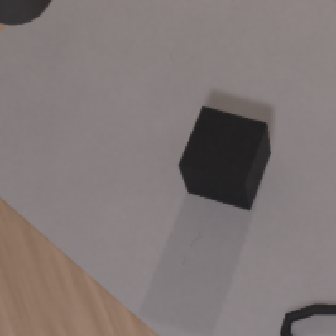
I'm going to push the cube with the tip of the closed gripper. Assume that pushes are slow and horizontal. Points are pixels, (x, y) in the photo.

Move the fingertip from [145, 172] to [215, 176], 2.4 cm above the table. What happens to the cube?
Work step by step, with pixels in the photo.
In the photo, it goes mostly right.
The center of mass is at [226, 158]. Projected to the push's height, it's at [225, 153].
The push's line passes below the center of mass.
Pushing right, below the center of mass, turns it counterclockwise.
Answer: It slides, and turns counterclockwise by about 25° (seen from above).
